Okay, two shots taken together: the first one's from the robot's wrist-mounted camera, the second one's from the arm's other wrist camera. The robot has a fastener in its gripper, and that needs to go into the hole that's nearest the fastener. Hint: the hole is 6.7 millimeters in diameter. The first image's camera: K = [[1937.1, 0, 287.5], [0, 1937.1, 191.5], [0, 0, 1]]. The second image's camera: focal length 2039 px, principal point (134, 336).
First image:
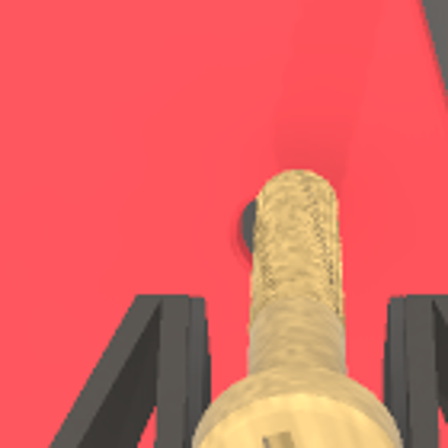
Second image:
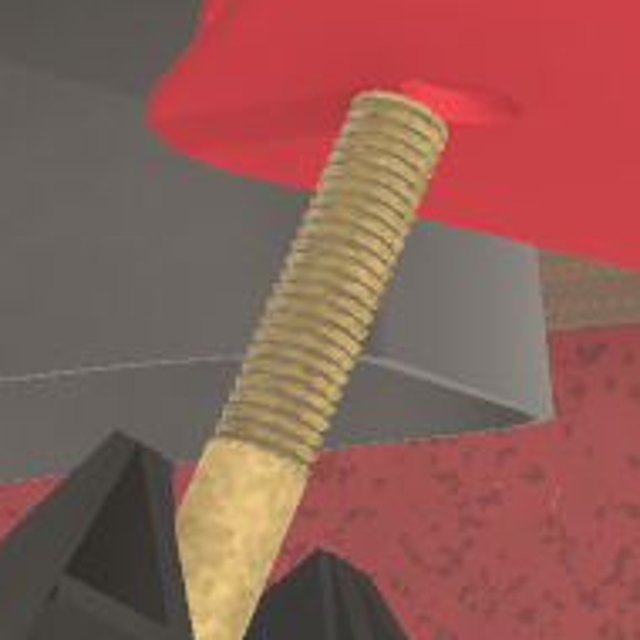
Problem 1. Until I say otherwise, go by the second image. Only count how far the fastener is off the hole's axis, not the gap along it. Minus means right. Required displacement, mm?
-3.0 mm
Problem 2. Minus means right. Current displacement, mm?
3.0 mm
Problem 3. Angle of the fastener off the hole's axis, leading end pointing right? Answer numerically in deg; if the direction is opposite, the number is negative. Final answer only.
12
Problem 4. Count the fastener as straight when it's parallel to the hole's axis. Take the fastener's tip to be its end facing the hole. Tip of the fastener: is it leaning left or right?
Right.
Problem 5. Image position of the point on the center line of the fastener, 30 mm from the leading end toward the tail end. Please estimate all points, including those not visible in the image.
(204, 588)
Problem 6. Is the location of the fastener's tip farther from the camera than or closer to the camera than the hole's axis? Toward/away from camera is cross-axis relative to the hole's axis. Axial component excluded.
Farther
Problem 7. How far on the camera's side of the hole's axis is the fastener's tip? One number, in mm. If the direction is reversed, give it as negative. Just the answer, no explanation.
-1.5
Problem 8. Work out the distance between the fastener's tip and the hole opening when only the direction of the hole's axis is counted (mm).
0.8 mm
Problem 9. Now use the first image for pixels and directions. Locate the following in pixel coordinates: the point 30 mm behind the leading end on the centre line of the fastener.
(297, 394)
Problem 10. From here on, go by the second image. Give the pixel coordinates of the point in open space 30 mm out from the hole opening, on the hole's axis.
(370, 623)
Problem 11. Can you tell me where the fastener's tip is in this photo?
(401, 115)
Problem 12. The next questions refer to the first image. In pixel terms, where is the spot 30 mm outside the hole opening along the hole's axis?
(149, 424)
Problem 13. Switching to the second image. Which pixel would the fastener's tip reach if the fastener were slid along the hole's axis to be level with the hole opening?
(403, 102)
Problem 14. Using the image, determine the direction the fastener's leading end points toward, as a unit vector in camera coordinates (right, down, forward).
[0.39, -0.88, 0.28]
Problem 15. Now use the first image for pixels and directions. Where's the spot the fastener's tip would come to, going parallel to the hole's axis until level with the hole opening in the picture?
(299, 202)
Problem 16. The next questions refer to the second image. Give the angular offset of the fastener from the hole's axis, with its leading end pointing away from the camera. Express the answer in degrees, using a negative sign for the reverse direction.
8
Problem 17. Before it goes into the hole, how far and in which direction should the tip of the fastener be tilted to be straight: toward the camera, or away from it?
8° toward the camera
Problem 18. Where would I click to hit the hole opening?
(456, 102)
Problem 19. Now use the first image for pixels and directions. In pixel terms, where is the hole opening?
(278, 238)
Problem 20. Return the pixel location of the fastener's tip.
(296, 206)
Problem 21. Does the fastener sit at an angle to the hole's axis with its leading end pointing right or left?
Left
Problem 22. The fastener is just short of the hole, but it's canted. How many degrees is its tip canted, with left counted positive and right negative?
+14°
